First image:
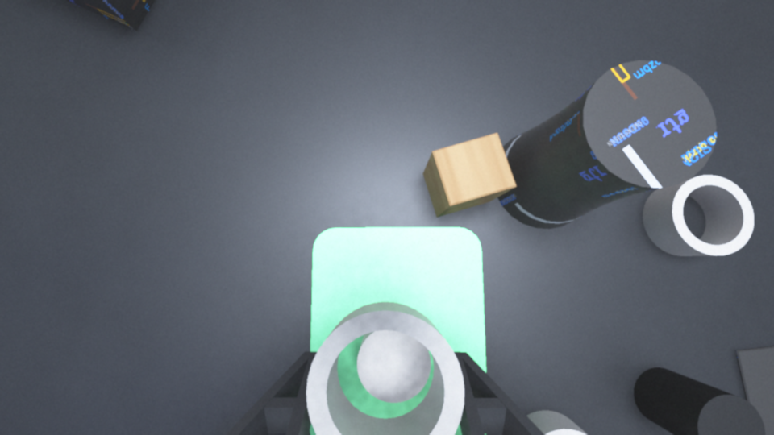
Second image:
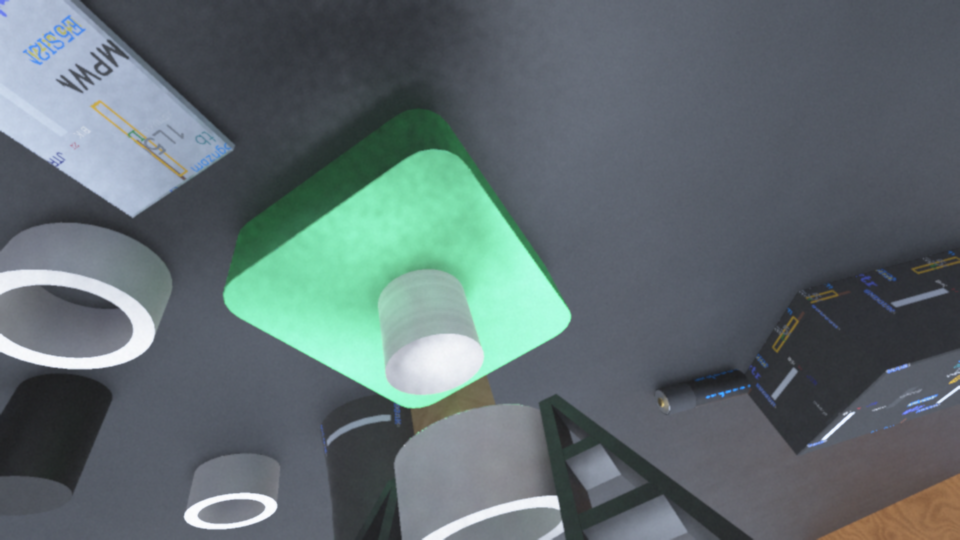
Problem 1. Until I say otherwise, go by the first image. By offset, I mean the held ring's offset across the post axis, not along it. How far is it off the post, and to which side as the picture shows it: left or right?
2.6 mm to the left
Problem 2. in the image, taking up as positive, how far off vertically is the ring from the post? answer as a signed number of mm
+4.8 mm
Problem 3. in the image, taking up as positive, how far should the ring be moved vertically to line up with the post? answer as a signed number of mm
-4.8 mm
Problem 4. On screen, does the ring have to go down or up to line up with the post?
Down
